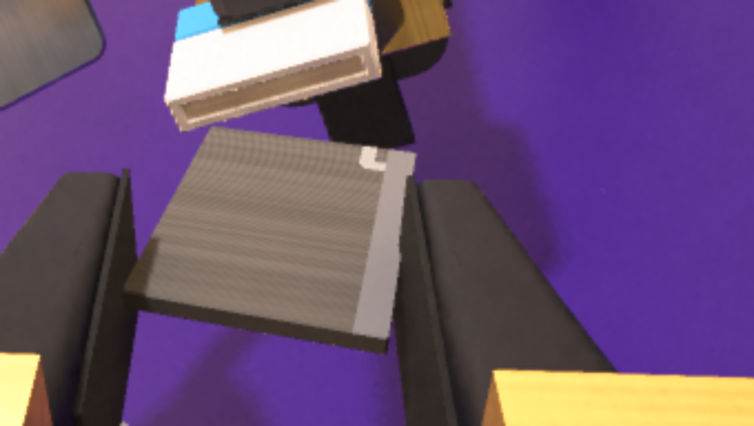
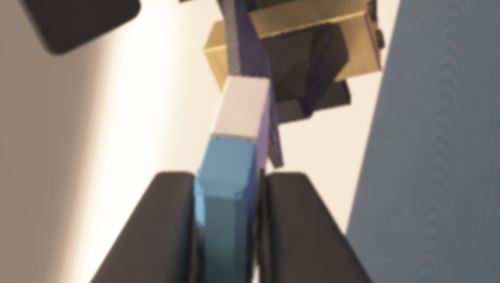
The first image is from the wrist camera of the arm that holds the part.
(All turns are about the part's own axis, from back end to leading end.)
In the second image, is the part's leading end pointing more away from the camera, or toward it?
Toward
